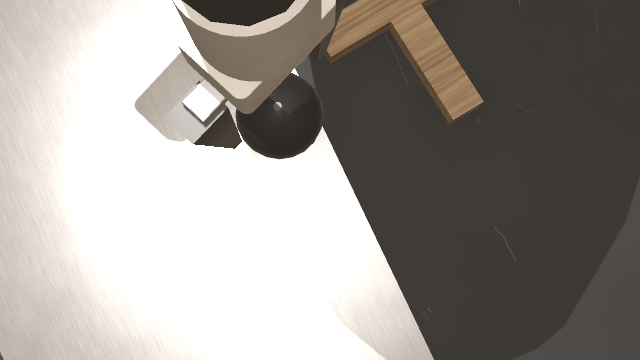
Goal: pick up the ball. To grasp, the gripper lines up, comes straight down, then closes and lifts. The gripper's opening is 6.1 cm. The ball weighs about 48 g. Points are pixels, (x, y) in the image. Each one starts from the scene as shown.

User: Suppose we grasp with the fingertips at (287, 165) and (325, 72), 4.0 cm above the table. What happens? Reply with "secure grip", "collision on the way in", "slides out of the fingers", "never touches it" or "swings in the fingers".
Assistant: slides out of the fingers

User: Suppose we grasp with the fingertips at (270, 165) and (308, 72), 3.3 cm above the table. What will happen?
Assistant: It's held firmly, and lifts cleanly.

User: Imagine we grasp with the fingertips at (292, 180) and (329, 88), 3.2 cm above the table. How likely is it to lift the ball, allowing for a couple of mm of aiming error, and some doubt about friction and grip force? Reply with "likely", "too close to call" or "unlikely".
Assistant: unlikely

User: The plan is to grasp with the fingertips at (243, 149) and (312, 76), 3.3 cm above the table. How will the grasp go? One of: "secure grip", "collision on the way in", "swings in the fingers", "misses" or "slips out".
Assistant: secure grip
